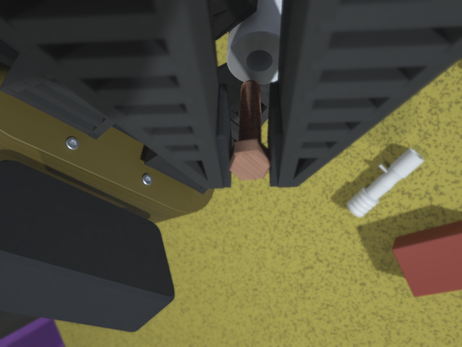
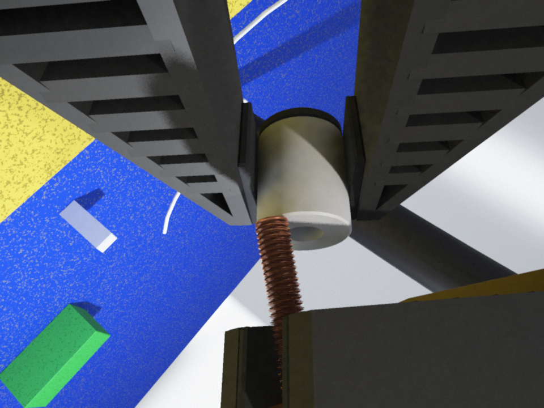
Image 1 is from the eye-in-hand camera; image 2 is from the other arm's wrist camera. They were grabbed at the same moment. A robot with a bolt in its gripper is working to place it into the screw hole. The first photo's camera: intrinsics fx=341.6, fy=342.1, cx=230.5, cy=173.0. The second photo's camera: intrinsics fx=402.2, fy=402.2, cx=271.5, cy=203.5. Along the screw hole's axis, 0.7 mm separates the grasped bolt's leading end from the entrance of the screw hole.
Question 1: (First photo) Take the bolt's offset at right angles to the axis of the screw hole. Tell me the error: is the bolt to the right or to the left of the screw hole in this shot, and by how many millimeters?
To the left, 2.4 millimeters
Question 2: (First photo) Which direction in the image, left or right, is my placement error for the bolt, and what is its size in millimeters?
Left, 2.4 mm
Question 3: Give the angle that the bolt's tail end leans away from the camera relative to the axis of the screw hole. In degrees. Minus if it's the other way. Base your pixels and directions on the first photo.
-11
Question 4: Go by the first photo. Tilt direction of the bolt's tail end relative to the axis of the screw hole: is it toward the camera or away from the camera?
Toward
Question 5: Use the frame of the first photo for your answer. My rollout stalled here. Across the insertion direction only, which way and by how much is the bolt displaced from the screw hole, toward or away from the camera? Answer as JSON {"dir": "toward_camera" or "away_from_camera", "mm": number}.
{"dir": "away_from_camera", "mm": 9.3}
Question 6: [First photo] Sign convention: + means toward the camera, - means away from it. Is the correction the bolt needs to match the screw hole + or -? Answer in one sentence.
The correction is +.
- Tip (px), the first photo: [250, 88]
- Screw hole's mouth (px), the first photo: [259, 61]
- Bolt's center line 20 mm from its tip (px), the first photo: [250, 131]
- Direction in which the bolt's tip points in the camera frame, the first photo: [0.05, -0.73, 0.68]
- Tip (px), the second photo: [271, 221]
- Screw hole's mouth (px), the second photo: [304, 234]
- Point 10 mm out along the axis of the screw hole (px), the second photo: [306, 285]
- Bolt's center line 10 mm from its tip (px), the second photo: [280, 278]
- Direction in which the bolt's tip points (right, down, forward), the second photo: [-0.16, -0.92, 0.35]
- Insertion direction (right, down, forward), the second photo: [0.00, -0.89, 0.46]
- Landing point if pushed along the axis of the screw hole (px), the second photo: [271, 217]
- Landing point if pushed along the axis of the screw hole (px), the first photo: [250, 86]
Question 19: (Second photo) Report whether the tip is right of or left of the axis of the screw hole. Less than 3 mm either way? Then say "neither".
Left
